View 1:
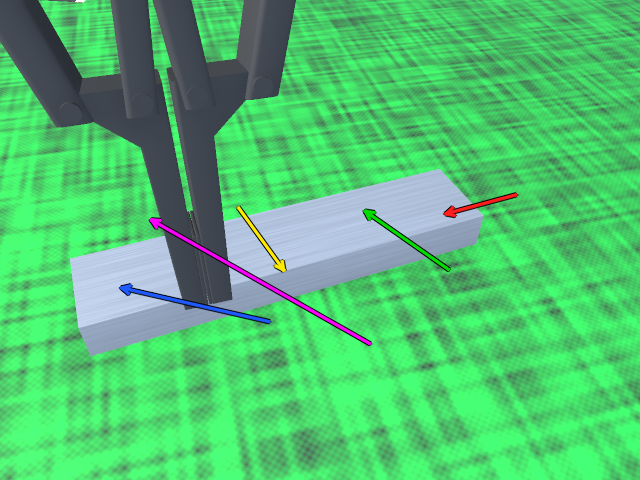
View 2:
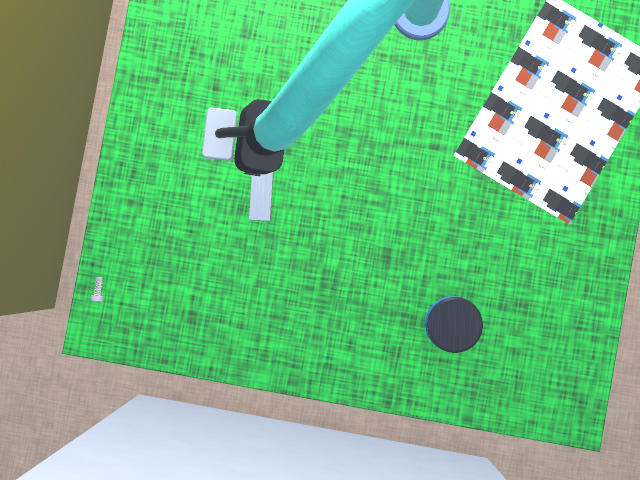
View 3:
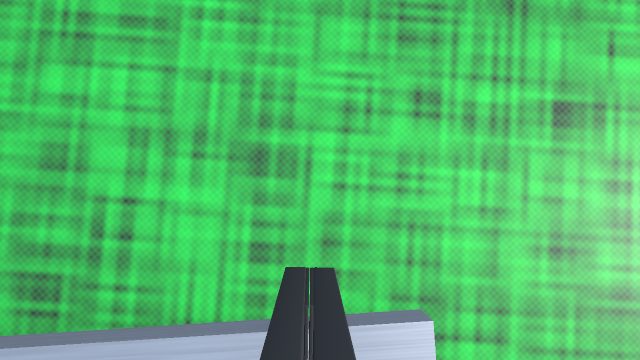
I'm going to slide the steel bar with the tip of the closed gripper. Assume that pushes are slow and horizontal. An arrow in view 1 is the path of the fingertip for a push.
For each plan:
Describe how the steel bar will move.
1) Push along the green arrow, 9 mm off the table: It slides, and turns counterclockwise by about 25° (seen from above).
